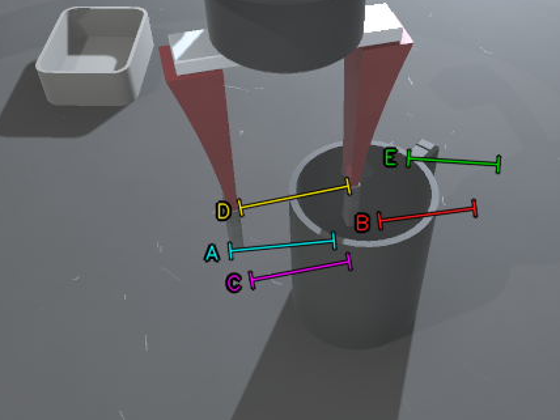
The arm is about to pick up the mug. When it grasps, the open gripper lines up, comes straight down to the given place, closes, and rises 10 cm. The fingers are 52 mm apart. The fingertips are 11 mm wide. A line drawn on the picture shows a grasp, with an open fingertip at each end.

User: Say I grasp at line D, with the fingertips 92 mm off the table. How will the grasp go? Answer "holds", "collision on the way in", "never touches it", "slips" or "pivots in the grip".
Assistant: never touches it
